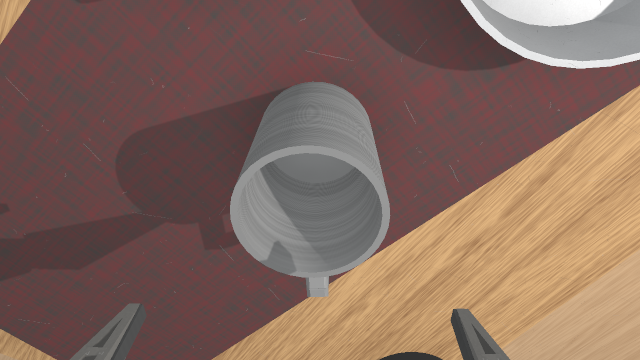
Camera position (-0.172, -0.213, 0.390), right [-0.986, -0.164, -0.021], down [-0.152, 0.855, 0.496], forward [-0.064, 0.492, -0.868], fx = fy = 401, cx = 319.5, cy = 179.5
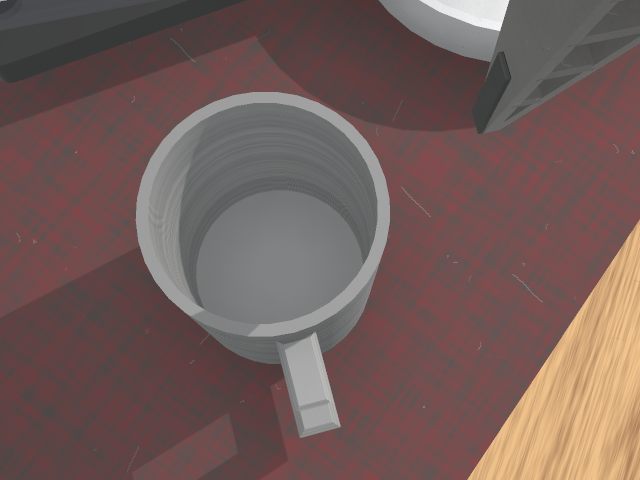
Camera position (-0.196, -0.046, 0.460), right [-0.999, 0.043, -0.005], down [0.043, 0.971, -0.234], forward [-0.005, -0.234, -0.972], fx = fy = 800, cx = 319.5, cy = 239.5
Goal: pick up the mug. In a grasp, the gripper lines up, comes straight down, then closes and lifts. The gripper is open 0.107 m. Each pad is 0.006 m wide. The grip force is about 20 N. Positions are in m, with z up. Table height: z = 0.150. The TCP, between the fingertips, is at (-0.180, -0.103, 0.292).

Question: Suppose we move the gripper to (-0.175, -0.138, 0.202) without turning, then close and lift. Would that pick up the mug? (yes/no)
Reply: no

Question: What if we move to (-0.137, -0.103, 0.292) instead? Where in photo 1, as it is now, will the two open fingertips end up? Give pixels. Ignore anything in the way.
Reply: (18, 293) and (329, 297)

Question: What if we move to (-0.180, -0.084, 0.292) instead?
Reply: (147, 344) and (434, 349)

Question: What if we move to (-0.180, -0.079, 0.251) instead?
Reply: (181, 278) and (410, 281)

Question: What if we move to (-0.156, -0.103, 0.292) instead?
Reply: (75, 300) and (384, 305)
